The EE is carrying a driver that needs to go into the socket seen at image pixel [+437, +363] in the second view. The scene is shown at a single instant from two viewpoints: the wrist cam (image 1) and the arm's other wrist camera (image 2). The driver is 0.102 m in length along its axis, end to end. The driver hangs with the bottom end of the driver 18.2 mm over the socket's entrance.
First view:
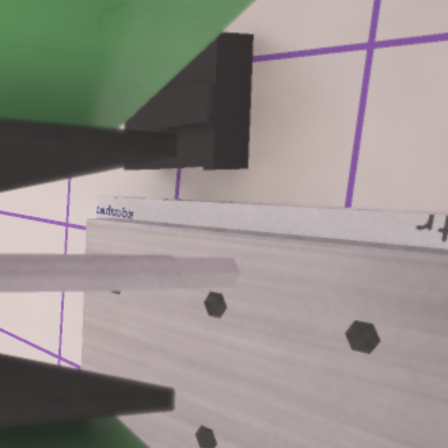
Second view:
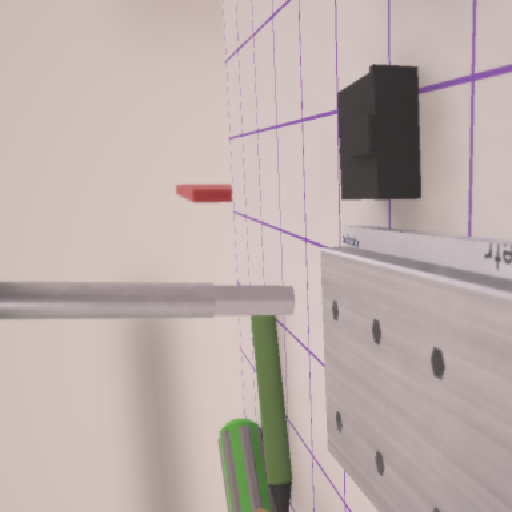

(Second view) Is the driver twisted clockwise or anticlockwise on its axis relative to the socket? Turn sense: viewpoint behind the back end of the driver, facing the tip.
Anticlockwise
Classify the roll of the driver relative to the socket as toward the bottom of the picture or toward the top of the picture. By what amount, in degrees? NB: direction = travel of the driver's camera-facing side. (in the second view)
8° up
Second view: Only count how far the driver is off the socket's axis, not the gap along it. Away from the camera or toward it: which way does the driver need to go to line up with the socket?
toward
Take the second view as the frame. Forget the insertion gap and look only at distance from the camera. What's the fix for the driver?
Move it toward the camera.
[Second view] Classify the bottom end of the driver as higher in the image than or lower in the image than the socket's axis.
Higher
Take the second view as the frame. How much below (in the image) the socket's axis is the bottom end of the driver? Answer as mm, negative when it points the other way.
-10.2
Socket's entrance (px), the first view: [362, 337]
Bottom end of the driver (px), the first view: [227, 272]
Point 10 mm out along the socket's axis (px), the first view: [308, 345]
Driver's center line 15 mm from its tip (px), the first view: [134, 272]
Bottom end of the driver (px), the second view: [291, 300]
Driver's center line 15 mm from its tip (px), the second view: [170, 300]
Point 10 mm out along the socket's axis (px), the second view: [367, 371]
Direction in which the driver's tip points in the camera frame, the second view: [0.93, -0.01, 0.36]
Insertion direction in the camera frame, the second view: [0.93, -0.08, 0.36]
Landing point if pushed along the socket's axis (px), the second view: [419, 290]
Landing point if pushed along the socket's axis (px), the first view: [326, 263]
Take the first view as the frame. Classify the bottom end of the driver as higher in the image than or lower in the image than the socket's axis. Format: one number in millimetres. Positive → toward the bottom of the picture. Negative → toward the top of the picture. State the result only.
-10.4
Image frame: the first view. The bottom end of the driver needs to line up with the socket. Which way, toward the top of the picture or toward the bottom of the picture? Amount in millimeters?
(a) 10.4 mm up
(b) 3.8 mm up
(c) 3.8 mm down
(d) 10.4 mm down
d
